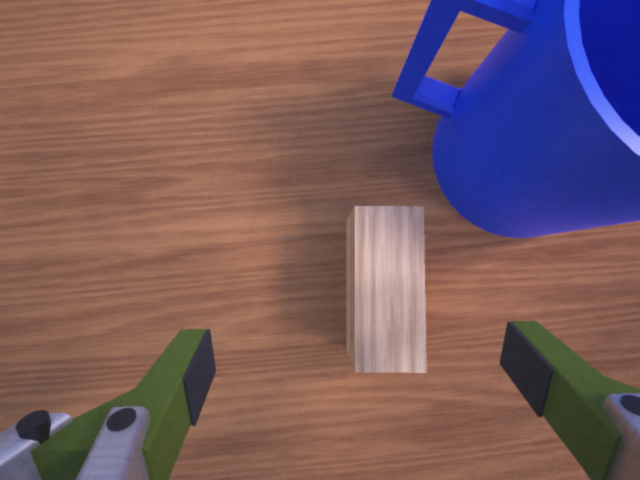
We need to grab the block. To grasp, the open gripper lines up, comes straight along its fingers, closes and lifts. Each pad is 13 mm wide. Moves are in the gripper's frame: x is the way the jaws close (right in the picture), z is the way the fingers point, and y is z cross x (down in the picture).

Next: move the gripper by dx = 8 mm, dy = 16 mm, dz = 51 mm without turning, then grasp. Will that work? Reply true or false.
true

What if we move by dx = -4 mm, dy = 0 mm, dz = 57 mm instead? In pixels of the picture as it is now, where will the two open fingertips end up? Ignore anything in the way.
(240, 262) and (424, 258)

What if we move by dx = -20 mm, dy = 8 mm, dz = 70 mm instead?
(213, 267) and (380, 263)

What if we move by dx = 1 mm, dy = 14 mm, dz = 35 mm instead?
(245, 321) and (451, 316)

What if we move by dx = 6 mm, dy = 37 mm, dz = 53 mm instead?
(270, 341) and (443, 337)
